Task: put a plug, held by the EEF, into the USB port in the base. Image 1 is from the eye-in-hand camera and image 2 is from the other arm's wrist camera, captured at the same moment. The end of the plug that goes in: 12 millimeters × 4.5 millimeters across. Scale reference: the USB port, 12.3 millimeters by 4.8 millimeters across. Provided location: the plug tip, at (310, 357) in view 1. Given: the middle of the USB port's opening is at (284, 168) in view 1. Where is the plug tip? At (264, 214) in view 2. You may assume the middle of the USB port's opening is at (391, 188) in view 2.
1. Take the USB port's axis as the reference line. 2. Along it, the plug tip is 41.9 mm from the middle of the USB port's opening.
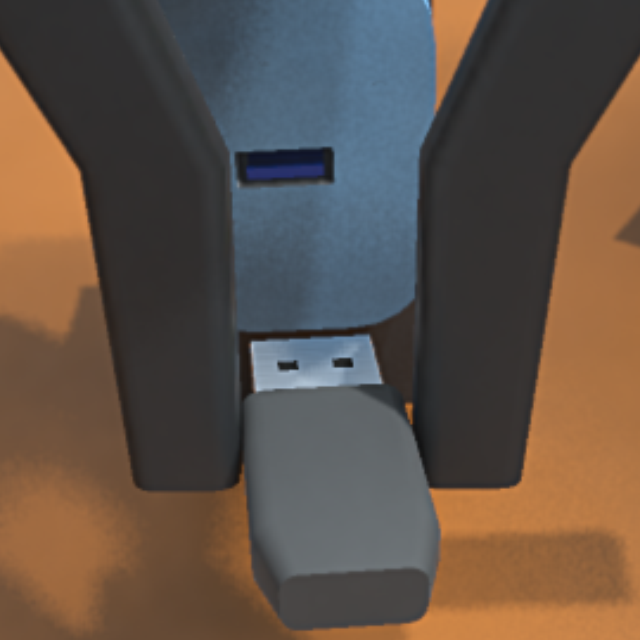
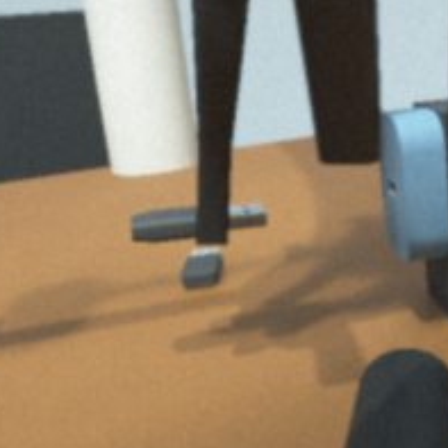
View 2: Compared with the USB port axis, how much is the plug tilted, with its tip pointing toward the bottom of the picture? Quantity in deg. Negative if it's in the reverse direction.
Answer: 2
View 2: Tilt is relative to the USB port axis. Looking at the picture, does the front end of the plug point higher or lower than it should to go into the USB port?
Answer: lower
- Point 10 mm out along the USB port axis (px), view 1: (283, 202)
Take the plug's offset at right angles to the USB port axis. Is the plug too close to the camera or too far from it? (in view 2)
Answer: Too close
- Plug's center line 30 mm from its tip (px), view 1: (341, 530)
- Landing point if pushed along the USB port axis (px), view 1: (310, 183)
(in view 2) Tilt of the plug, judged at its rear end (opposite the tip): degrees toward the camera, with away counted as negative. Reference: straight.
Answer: 6°
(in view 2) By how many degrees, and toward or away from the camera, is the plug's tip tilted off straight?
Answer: 6 degrees, away from the camera.
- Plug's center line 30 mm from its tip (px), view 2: (163, 225)
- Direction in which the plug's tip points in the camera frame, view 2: [0.94, -0.10, 0.31]
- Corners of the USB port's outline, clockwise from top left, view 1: (233, 152), (333, 146), (335, 184), (237, 189)
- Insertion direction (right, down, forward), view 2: [0.97, -0.13, 0.22]
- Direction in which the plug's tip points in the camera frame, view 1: [-0.08, -0.59, 0.81]
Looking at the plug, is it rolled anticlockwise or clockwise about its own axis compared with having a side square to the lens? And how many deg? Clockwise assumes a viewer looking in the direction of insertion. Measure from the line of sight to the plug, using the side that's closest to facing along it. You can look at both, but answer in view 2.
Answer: Can't tell exactly from this view: somewhere between 38 deg clockwise and 10 deg clockwise. A closer look or another angle would help.
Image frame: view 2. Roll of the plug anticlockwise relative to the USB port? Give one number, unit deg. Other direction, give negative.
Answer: -2
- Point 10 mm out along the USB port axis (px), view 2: (361, 192)
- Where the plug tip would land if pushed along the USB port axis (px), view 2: (394, 196)
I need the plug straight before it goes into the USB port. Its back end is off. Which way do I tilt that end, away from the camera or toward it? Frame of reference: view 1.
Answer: Away from the camera.
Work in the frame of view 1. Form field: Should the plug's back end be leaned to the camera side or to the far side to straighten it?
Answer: The back end should be leaned 3° to the far side.
